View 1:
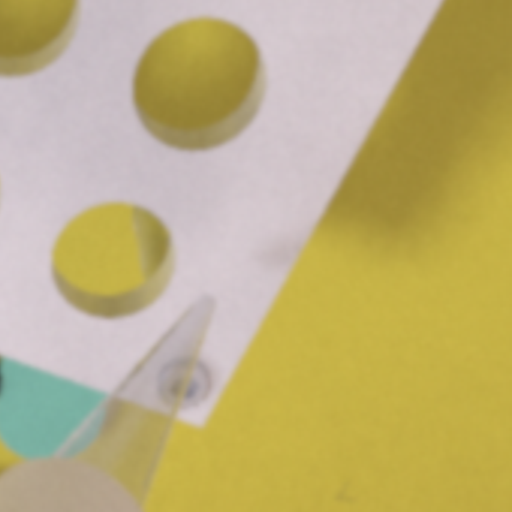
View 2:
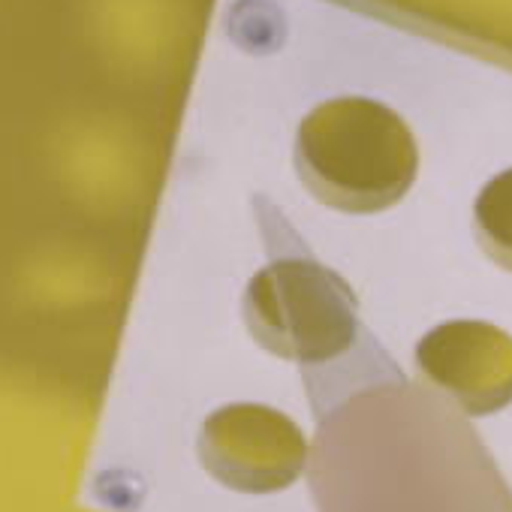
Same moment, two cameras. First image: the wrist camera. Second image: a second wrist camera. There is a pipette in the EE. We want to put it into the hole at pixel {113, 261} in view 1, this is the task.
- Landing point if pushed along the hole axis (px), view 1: [195, 260]
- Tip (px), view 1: [206, 303]
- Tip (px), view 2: [259, 200]
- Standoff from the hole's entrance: 11.8 mm
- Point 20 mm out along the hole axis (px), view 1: [125, 336]
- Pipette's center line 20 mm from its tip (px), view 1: [162, 375]
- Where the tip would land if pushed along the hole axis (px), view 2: [272, 157]
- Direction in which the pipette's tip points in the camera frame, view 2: [-0.35, -0.60, 0.72]
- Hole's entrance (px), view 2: [355, 156]
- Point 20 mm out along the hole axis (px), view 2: [339, 230]
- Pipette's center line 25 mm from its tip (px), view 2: [311, 302]

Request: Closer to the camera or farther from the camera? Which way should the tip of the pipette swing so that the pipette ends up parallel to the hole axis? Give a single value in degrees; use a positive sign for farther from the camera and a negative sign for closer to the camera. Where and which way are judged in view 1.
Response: -7

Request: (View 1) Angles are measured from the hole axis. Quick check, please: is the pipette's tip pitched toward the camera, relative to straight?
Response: No
